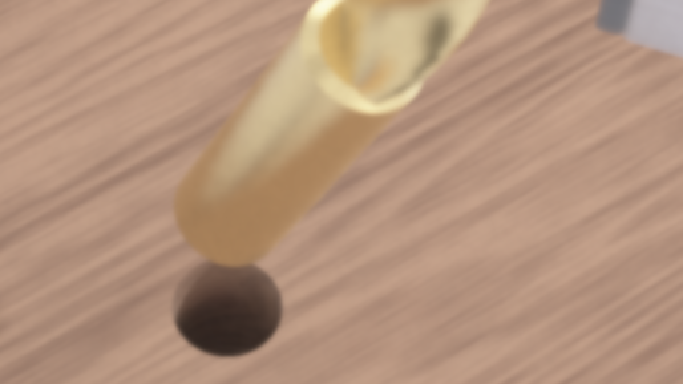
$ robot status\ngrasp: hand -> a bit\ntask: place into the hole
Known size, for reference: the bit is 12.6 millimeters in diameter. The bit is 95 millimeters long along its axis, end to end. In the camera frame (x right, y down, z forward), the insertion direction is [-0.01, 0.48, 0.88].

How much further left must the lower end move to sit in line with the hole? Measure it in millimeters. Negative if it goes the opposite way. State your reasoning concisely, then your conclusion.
Lower end at (225, 216), hole at (227, 307)
Gap along the axis ≈ 18.6 mm
Pushed straight in, it lands at (224, 293)
Its miss has a component of 2.8 px left
Scale that way ≈ 8.54 px/mm
Offset = 2.8 / 8.54 = 0.3 mm
So: -0.3
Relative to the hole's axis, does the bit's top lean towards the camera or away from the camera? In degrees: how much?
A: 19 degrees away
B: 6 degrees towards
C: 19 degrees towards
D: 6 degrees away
B
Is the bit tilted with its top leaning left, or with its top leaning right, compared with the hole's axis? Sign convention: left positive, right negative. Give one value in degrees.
-18
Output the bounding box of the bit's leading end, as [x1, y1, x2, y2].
[181, 174, 268, 259]
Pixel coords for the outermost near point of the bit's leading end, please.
(223, 259)
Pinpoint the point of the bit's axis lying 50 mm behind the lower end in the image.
(398, 10)
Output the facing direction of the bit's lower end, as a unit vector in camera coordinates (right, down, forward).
[-0.32, 0.37, 0.87]
